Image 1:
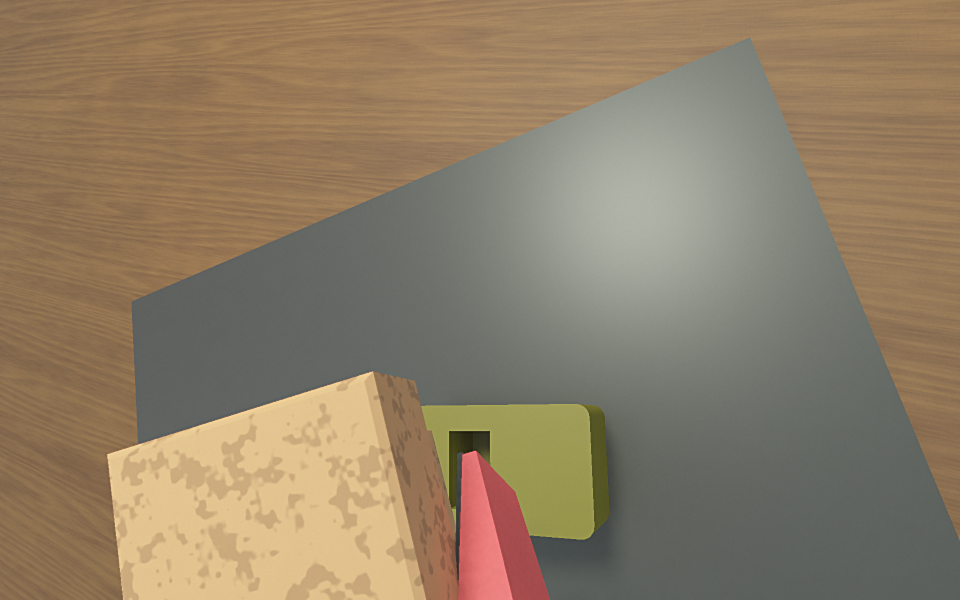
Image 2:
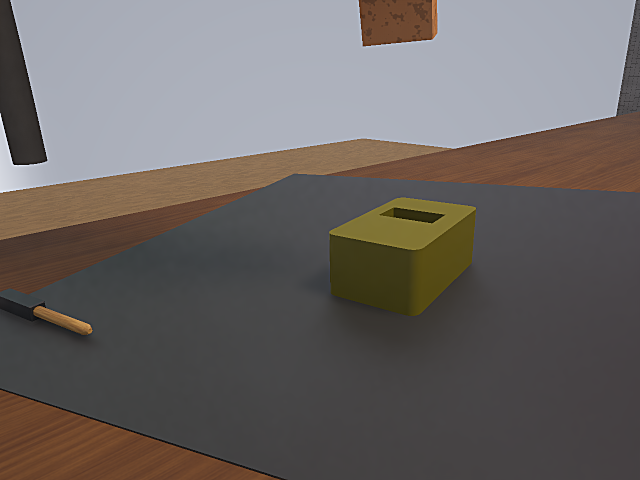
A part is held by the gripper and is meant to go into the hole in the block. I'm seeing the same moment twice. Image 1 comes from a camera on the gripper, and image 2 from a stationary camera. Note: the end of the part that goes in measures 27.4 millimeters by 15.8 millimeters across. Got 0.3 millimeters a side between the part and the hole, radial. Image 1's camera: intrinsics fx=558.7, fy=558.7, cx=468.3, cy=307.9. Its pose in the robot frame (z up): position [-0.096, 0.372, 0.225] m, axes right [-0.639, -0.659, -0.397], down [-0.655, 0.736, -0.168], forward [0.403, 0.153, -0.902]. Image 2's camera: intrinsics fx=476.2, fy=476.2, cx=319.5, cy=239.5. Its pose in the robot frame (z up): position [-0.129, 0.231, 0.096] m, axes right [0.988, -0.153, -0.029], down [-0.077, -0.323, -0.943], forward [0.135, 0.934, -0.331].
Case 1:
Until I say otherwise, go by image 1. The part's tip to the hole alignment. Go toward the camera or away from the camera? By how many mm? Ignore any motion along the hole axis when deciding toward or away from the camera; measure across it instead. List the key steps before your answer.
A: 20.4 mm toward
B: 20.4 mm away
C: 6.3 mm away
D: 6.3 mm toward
Image 1: leading end at [414, 499], hole at [469, 470]
Image 2: leading end at [400, 39], hole at [411, 214]
Let g be the gap along the axis, d the offset away from image 1's camera, and s the offset downward in image 1
s ≈ 3.9 mm
In image 1 it looks 13.7 mm out along the axis: 0.41 g + 0.91 d - 0.02 s = 13.7
In image 2 it looks 70.2 mm out along the axis: 0.96 g + 0.28 d + 0.05 s = 70.2
Solving: g = 78.9 mm, d = -20.4 mm
Answer: B
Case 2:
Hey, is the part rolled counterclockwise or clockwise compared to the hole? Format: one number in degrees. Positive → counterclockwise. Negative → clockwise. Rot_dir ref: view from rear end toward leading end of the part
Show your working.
Across its leading end, its midline runs from [399, 439] to [429, 562]
Matched to the hole, that would run from [415, 437] to [413, 563]
So it's rolled about 16° counterclockwise
Answer: 16
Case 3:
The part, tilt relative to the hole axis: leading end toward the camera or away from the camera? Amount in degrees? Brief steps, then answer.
Leading end at [414, 499]
50 mm back along its center line: [310, 548]
If it were straight, that would be at [248, 547]
The difference has a component of 56.0 px toward the camera
At about 5.55 px/mm, that's 56.0 / 5.55 = 10.1 mm
Its rear end leans asin(10.1 / 50) = 12° that way, so its leading end points away from the camera
Answer: 12° away
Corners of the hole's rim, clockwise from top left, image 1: [449, 430], [489, 431], [490, 511], [449, 508]
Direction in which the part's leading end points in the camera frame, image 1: [0.20, 0.19, 0.96]
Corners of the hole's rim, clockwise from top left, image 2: [378, 215], [393, 207], [445, 214], [432, 223]
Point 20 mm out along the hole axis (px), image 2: [413, 174]
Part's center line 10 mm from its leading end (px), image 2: [399, 12]
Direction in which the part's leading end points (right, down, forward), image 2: [0.14, 0.86, 0.49]
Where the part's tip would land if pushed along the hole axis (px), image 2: [395, 226]
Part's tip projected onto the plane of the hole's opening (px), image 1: [521, 468]
